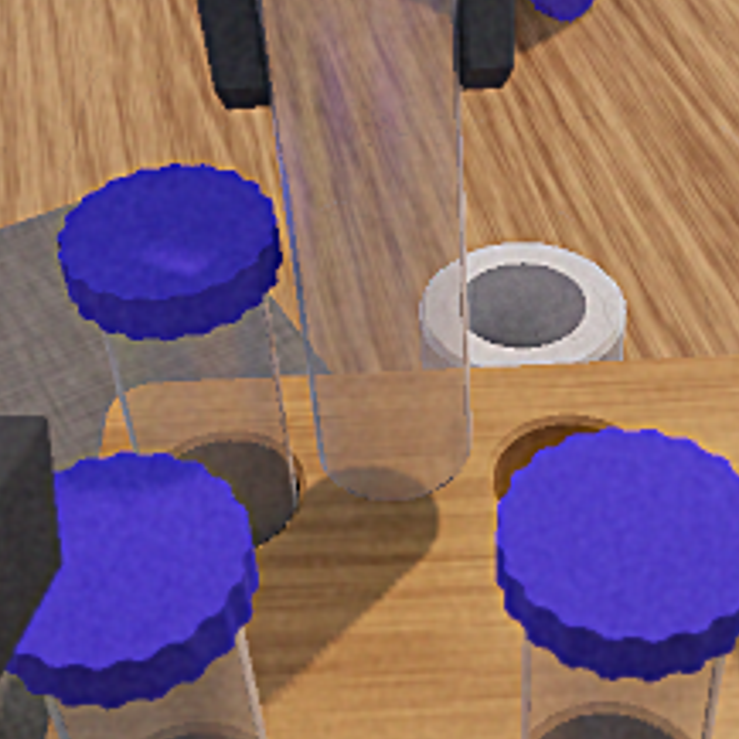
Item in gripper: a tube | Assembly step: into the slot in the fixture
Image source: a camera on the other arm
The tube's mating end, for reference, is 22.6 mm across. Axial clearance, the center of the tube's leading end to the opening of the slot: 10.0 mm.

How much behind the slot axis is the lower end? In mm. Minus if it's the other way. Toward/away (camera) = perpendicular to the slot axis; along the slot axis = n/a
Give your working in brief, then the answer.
Lower end at [395, 447], slot at [569, 474]
Gap along the axis ≈ 10.0 mm
Pushed straight in, it lands at [398, 492]
Its miss has a component of 14.2 px toward the viewer
Scale that way ≈ 4.93 px/mm
Offset = 14.2 / 4.93 = 2.9 mm
So: -2.9
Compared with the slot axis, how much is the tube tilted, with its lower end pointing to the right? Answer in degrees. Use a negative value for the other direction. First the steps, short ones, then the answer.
Lower end at [395, 447]
50 mm back along its center line: [372, 172]
If it were straight, that would be at [372, 172]
The difference has a component of 0.0 px to the right
At about 8.05 px/mm, that's 0.0 / 8.05 = 0.0 mm
Its back end leans asin(0.0 / 50) = 0° that way
So: 0
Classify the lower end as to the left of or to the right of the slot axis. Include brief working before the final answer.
Lower end at [395, 447], slot at [569, 474]
Gap along the axis ≈ 10.0 mm
Pushed straight in, it lands at [398, 492]
Its miss has a component of 171.4 px to the left
Scale that way ≈ 6.56 px/mm
Offset = 171.4 / 6.56 = 26.1 mm
So: Left
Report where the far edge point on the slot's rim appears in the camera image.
[565, 419]
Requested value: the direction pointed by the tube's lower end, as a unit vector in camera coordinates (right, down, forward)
[0.03, 0.73, 0.68]
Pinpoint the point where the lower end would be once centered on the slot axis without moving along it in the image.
[571, 429]
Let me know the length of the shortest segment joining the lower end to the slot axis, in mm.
26.3
